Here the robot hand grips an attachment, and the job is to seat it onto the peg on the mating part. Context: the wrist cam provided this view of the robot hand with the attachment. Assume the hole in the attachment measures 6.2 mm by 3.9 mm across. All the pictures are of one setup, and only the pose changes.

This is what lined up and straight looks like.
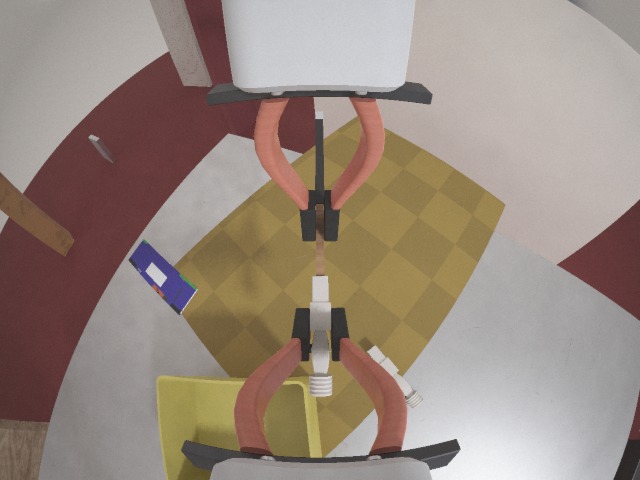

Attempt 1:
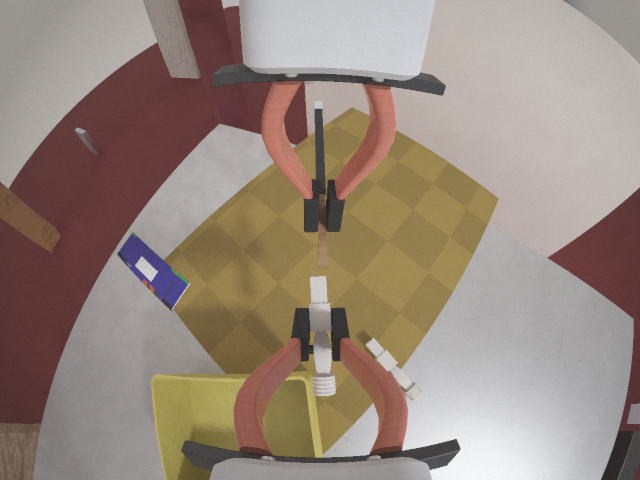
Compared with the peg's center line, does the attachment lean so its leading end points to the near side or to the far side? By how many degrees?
near side, 3 deg

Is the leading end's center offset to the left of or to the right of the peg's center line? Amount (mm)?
left, 3.5 mm

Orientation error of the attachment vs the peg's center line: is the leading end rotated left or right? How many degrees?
left, 2 deg

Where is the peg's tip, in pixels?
[323, 267]

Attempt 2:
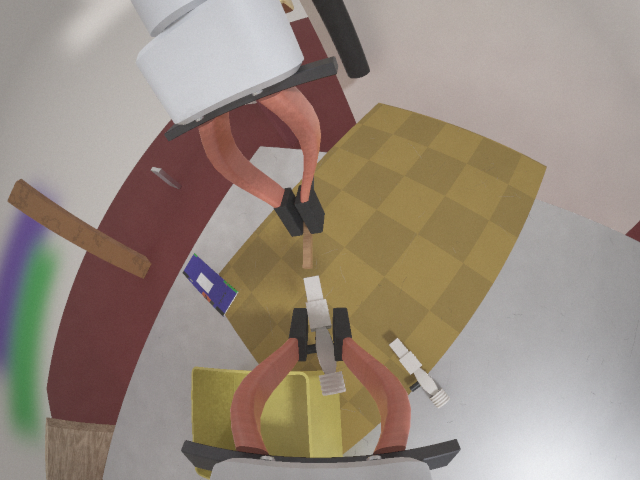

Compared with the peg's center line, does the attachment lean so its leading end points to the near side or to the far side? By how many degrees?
far side, 11 deg

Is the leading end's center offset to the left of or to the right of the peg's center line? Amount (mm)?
right, 2.7 mm

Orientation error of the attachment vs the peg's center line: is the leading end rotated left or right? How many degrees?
left, 10 deg

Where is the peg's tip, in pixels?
[307, 268]

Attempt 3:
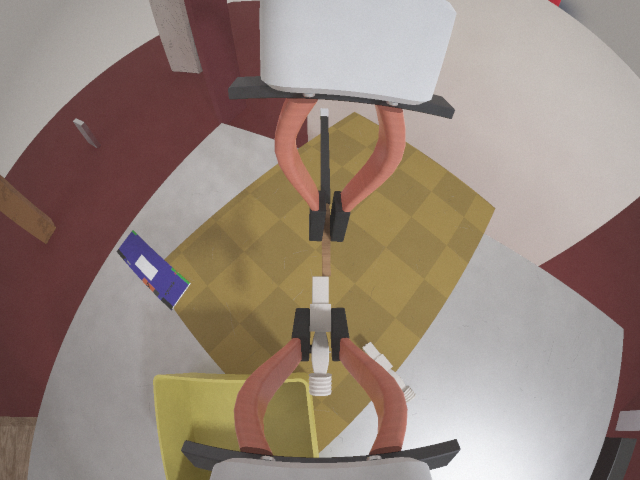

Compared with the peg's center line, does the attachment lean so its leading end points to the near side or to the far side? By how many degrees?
near side, 3 deg

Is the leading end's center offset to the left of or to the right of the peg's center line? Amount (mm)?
left, 3.9 mm

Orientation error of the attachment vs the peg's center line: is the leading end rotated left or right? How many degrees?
0 deg

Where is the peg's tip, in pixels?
[326, 276]

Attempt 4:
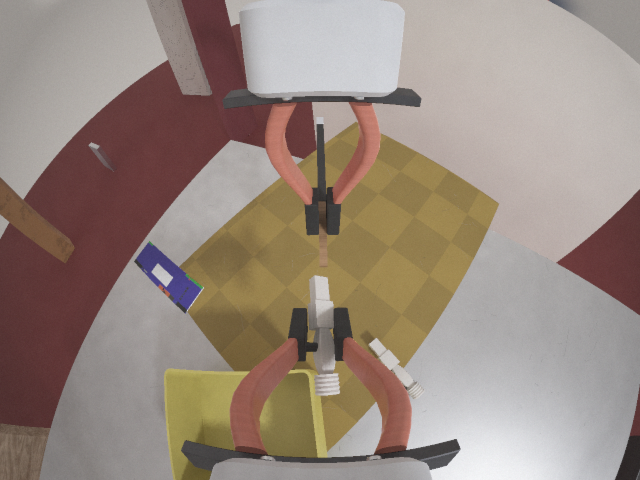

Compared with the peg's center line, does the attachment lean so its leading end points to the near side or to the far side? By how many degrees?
far side, 8 deg

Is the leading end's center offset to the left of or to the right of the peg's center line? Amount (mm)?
left, 3.9 mm

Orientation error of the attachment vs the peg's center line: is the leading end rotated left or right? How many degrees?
left, 3 deg

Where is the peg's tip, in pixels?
[323, 266]

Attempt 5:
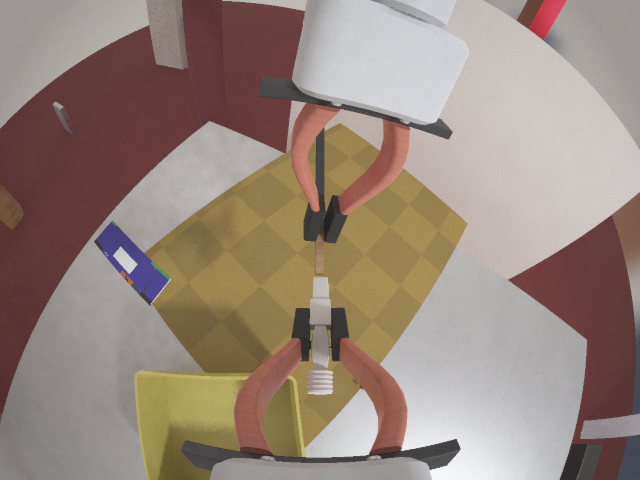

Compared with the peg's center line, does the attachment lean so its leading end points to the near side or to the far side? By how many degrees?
far side, 19 deg

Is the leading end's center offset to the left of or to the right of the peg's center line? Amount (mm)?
right, 1.0 mm

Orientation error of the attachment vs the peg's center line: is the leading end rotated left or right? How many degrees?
0 deg

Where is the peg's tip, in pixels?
[319, 274]
